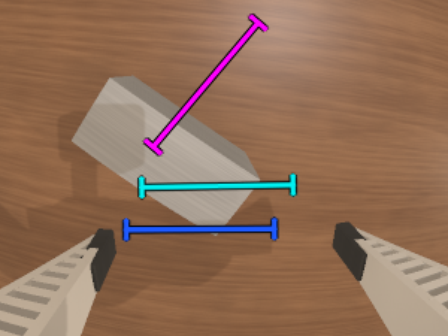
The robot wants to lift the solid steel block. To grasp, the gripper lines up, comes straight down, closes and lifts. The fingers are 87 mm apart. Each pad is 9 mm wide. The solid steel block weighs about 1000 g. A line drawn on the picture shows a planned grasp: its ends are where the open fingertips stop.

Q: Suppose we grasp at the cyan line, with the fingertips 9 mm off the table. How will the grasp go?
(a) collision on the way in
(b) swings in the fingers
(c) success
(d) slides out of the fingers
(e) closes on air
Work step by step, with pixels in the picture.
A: Open fingertips: (141, 187) and (293, 184)
Way in: clear.
The fingers overlap it by 39 mm from their tips.
They meet a corner or a slope.
That's too steep for friction to hold.
Answer: d
